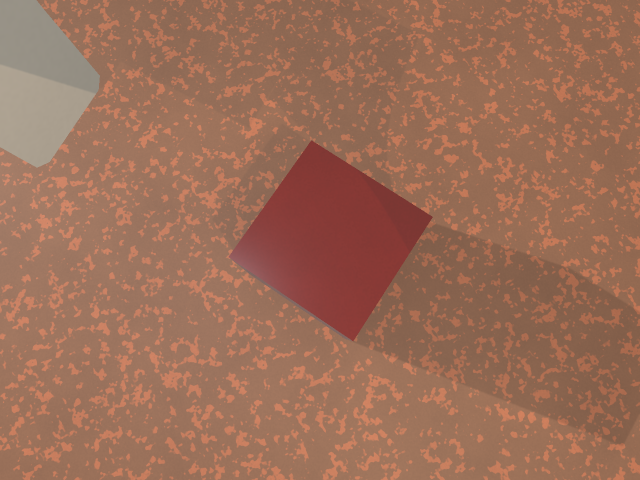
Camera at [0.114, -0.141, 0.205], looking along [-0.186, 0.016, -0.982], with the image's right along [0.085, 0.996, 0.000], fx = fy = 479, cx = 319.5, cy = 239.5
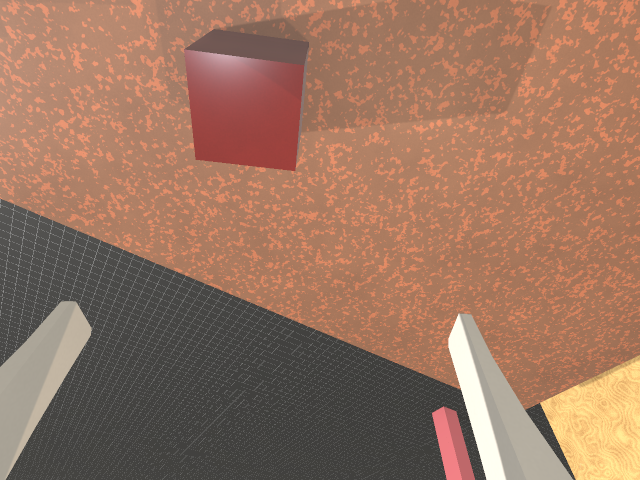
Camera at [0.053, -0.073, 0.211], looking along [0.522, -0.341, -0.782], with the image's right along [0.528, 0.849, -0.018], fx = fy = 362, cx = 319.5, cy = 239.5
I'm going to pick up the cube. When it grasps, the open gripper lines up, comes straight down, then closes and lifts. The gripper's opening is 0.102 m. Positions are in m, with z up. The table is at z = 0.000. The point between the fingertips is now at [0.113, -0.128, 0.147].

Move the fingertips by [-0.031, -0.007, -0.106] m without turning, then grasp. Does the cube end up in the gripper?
Yes.

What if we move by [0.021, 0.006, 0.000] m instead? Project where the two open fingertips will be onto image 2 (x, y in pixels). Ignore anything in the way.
[157, 348] and [495, 358]

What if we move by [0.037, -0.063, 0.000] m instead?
[65, 422] and [327, 431]
